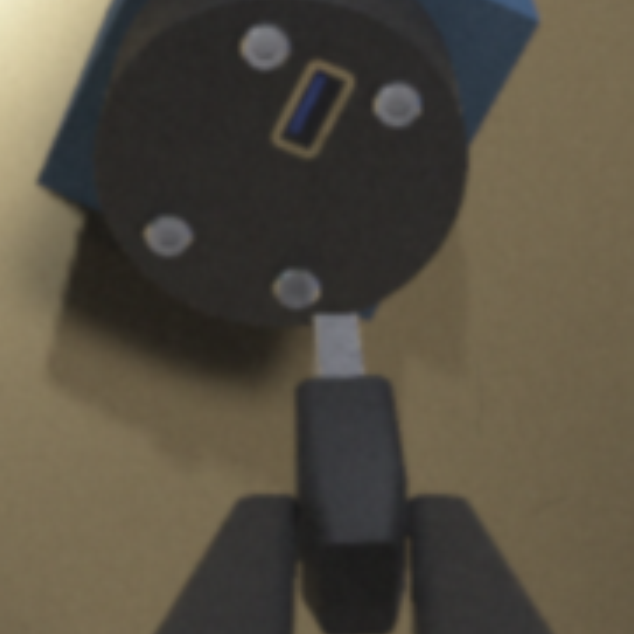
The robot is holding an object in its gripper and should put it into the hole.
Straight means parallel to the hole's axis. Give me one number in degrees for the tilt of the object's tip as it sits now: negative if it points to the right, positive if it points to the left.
+3°
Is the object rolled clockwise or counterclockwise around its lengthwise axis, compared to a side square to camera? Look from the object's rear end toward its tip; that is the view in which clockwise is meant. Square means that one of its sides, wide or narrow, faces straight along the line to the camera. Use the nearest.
Clockwise
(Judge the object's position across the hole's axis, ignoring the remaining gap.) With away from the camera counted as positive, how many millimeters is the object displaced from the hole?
-1.3 mm
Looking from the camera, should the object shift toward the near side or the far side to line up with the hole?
Far side
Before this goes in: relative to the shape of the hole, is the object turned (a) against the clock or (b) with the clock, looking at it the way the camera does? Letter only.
a
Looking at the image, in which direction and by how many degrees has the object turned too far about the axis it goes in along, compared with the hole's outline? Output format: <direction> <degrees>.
counterclockwise 26
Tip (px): x=335, y=361
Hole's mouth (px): x=312, y=109
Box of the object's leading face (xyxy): [313, 312, 356, 409]
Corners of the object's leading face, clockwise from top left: x=313, y=314, x=356, y=312, x=356, y=407, x=314, y=409
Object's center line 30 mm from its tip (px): x=357, y=576
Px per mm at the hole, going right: 7.0
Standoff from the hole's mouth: 61.2 mm
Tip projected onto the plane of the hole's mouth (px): x=329, y=101
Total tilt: 3°
